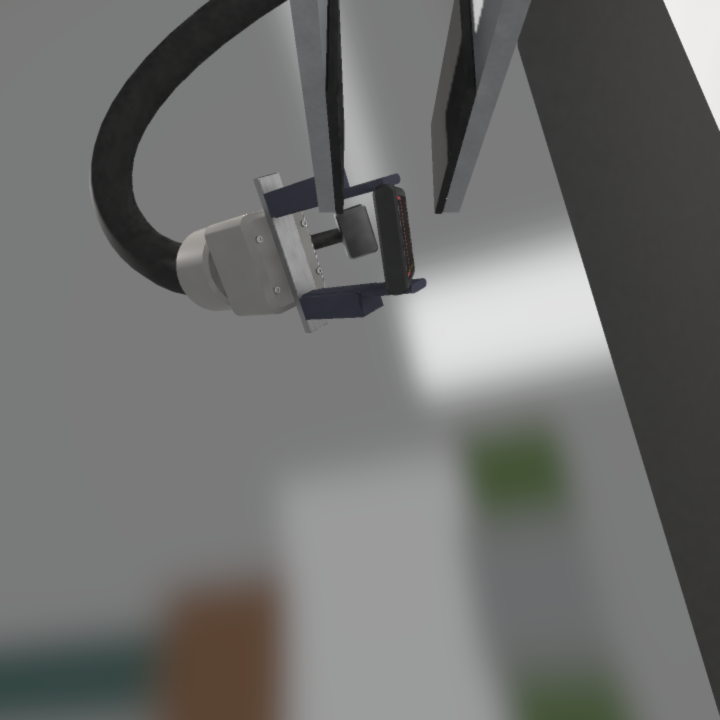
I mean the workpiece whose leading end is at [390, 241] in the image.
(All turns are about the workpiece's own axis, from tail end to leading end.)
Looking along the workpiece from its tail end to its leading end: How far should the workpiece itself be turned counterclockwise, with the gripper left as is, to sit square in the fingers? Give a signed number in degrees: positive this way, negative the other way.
-6.7

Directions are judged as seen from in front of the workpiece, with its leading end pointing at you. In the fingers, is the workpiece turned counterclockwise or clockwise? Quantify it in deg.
clockwise, 6.7°

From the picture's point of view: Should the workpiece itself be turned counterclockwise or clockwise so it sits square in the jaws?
counterclockwise

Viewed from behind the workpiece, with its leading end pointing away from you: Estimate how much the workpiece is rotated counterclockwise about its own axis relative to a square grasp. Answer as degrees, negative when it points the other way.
6.7
